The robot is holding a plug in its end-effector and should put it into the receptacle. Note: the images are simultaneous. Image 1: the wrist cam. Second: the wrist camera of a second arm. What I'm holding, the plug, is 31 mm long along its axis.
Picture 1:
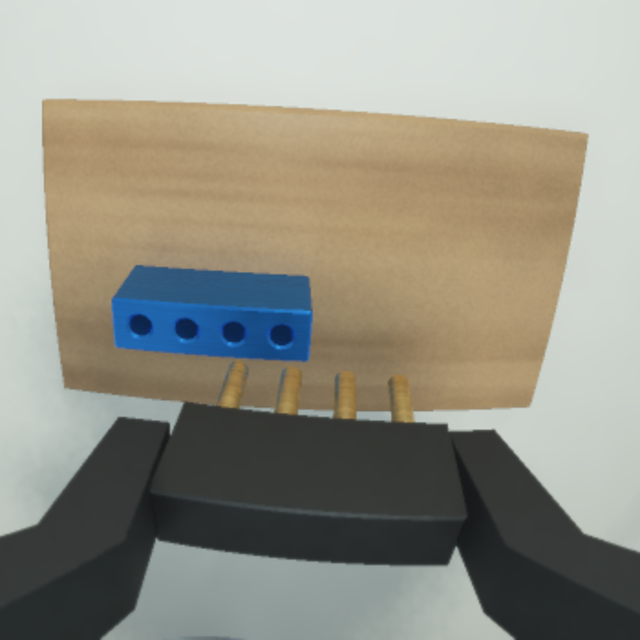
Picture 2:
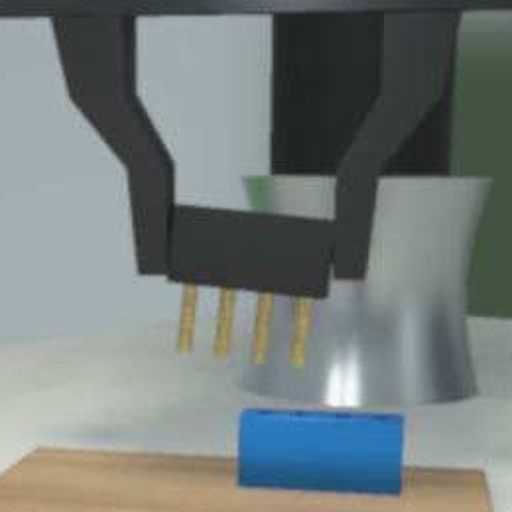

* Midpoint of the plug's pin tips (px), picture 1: (318, 377)
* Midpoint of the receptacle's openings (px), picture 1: (209, 332)
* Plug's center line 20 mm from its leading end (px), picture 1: (310, 471)
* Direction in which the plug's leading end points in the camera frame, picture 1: [0.07, -0.30, 0.95]
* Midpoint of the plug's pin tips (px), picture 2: (239, 358)
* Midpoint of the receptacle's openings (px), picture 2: (322, 414)
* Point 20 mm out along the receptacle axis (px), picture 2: (325, 319)
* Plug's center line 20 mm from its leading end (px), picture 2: (250, 263)
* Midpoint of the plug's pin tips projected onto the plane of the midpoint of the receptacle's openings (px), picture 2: (238, 410)
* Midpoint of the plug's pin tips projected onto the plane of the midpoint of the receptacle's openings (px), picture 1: (315, 341)
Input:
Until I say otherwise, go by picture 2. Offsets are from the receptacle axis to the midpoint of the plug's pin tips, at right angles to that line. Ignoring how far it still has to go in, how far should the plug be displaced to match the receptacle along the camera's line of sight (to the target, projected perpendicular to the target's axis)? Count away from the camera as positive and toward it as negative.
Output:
-2.3 mm
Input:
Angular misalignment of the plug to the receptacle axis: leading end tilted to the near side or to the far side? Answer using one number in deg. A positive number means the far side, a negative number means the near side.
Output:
-2.5
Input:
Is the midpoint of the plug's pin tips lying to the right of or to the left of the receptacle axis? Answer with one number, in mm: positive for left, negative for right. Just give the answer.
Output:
17.5
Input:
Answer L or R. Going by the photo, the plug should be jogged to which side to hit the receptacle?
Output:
R
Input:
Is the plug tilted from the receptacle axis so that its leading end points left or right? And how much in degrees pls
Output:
5.2° left
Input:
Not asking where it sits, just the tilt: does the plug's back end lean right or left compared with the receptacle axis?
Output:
Right
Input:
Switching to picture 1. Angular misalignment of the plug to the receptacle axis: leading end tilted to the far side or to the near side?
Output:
Near side
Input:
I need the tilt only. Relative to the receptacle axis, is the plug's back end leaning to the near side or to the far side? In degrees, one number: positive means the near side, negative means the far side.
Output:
-3.2
